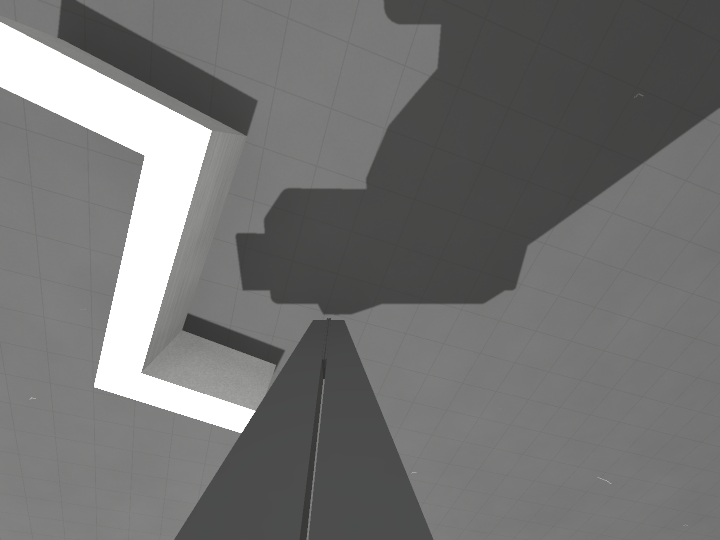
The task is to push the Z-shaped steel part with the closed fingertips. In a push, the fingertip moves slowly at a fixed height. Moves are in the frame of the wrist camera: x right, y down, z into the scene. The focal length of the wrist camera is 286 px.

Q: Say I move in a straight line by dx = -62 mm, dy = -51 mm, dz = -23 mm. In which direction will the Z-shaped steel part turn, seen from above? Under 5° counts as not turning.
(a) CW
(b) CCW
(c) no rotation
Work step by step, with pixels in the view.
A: The push goes from [329, 327] to [158, 204].
In the view, it goes mostly left.
The center of mass is at [168, 265].
The push's line passes above the center of mass.
Pushing left, above the center of mass, turns it counterclockwise.
Answer: b

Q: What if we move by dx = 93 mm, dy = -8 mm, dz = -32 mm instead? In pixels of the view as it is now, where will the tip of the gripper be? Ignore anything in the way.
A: [590, 323]

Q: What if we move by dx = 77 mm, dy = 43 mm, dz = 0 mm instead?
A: [497, 422]

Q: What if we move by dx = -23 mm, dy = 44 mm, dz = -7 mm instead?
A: [275, 432]
